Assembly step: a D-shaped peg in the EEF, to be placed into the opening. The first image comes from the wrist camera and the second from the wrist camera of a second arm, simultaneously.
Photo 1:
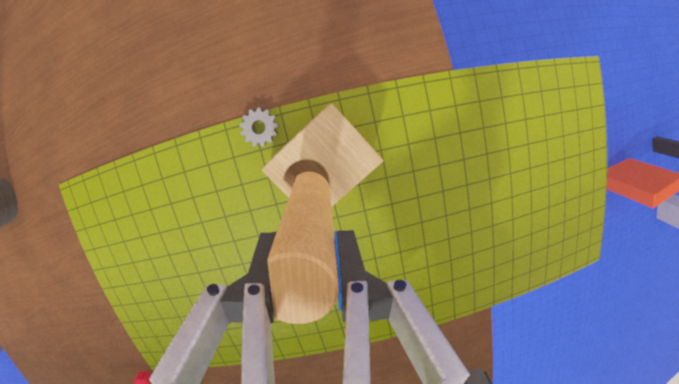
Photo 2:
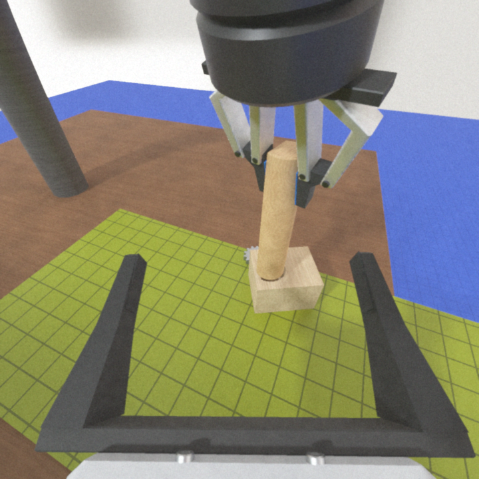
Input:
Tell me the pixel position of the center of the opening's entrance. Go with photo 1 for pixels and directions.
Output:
(306, 182)
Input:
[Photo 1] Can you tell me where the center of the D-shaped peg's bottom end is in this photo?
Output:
(309, 191)
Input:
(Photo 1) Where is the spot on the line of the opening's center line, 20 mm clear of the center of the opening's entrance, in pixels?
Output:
(304, 189)
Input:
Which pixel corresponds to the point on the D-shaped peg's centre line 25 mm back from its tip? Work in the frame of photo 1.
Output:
(307, 202)
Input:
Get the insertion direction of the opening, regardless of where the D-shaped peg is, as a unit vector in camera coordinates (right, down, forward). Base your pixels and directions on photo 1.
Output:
[-0.06, -0.27, 0.96]
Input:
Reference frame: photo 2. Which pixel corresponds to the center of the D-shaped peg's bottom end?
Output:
(269, 269)
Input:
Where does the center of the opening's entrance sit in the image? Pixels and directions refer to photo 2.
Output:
(269, 268)
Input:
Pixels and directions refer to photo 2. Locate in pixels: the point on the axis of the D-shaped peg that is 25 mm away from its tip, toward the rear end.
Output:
(271, 252)
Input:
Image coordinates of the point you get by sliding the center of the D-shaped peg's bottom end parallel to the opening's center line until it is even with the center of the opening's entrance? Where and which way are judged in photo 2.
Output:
(268, 272)
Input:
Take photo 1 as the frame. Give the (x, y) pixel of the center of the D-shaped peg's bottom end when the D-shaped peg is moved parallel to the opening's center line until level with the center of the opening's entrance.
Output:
(309, 189)
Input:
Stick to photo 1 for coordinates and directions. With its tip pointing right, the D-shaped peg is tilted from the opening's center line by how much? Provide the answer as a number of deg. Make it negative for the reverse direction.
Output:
+0.5
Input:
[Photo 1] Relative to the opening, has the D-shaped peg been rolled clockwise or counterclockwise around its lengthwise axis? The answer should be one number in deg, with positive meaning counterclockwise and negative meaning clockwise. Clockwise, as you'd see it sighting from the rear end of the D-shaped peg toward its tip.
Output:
-41.7
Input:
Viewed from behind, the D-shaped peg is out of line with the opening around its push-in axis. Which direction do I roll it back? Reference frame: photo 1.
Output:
Counterclockwise
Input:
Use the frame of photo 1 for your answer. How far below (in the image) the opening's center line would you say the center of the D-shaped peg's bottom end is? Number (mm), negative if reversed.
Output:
+5.4
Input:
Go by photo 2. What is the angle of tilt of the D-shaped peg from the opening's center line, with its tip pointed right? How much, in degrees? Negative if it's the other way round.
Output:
+0.3
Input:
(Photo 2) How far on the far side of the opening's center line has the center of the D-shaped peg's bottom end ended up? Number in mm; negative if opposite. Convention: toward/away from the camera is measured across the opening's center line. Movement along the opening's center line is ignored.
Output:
-6.0
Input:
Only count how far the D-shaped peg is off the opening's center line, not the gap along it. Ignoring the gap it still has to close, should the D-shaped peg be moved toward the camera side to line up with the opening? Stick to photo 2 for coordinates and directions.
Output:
No
